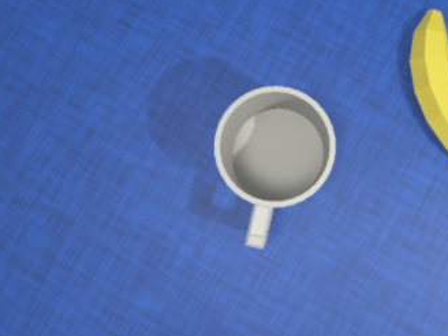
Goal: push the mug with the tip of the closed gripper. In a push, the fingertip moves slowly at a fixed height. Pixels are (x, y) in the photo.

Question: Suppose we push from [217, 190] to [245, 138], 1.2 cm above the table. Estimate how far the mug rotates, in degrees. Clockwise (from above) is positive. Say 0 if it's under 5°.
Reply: 29
